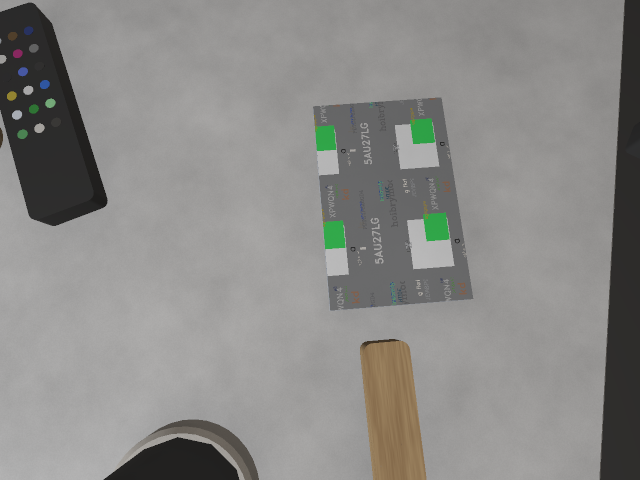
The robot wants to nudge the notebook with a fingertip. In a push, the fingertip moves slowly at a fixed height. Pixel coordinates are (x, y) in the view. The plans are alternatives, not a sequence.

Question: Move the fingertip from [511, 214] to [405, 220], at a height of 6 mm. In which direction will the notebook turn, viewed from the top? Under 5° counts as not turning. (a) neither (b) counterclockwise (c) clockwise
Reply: c

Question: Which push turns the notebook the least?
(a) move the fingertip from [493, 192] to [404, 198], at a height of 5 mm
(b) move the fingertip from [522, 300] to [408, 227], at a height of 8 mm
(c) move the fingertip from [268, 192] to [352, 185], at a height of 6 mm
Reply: (a)

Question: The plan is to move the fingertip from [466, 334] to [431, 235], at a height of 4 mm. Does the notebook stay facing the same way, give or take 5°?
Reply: No
